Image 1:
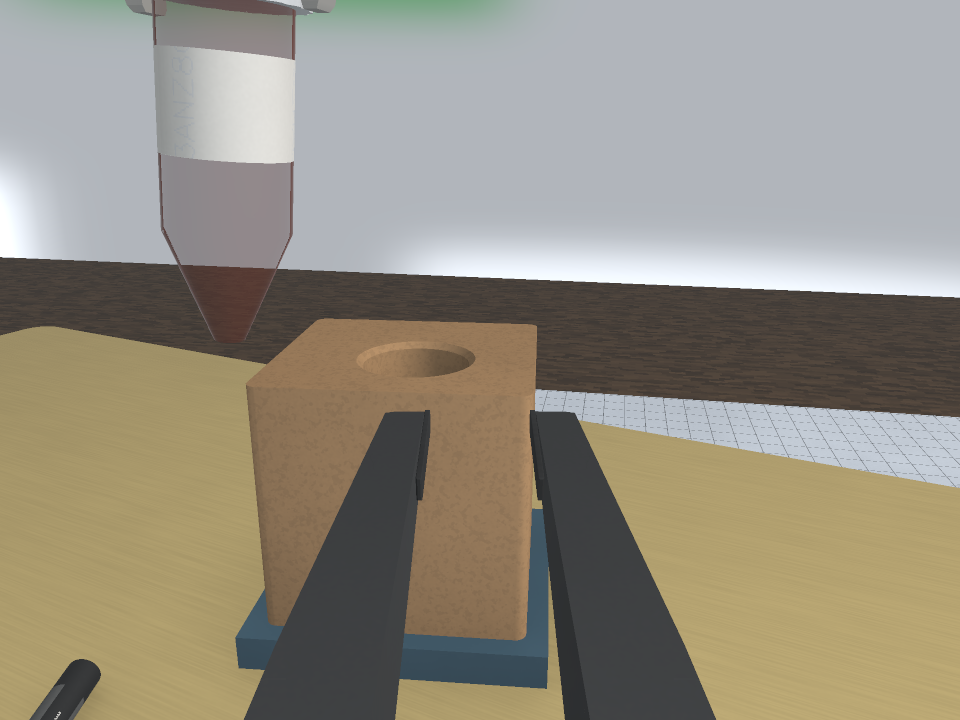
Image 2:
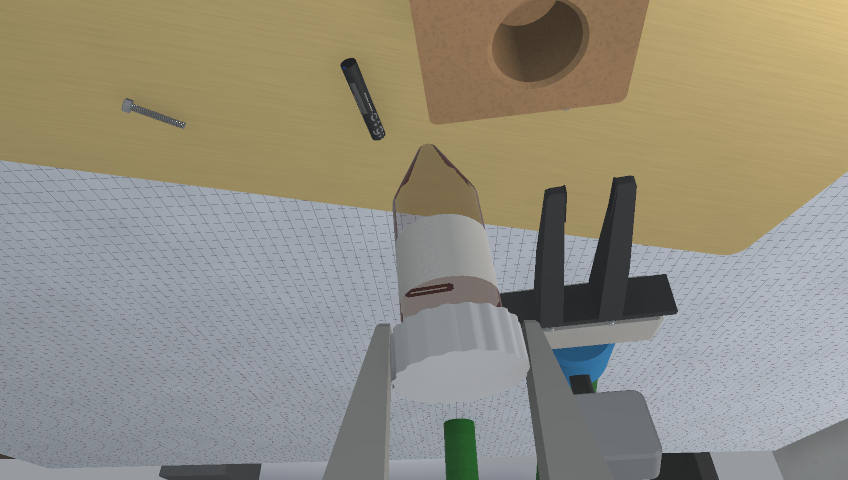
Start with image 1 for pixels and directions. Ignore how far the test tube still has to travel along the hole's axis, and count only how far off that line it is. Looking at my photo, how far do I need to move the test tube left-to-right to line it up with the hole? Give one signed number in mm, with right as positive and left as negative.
+42.4 mm
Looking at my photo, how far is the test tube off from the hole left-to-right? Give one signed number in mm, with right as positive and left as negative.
-42.4 mm
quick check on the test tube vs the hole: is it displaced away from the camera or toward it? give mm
toward the camera, 14.2 mm
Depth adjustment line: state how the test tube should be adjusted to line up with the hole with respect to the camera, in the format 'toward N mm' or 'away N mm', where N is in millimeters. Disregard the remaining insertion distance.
away 14.2 mm
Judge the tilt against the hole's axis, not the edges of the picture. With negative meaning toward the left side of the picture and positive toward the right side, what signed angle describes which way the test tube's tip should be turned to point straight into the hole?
+5°
